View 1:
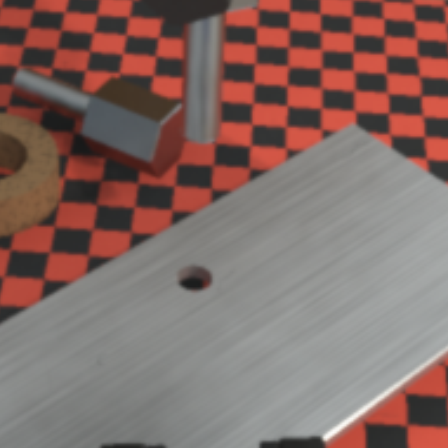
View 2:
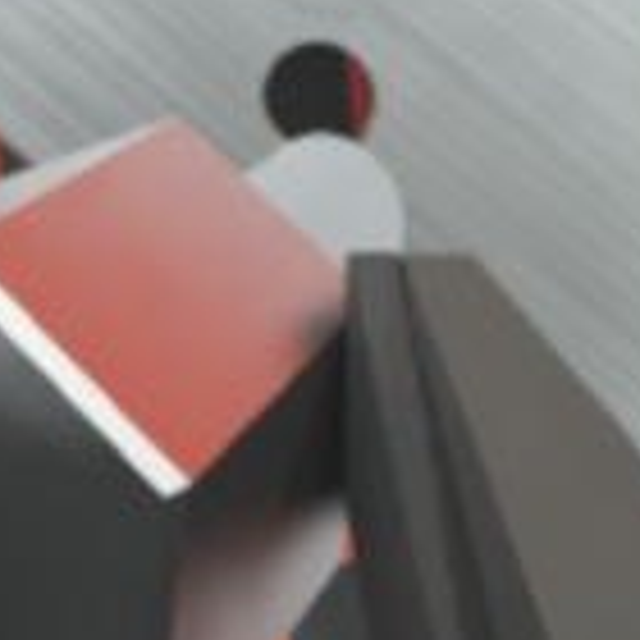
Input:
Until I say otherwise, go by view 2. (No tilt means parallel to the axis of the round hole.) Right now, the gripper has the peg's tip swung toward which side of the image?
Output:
Right

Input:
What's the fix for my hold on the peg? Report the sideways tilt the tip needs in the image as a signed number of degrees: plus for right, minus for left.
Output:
-18°

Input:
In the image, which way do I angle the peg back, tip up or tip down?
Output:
Tip down
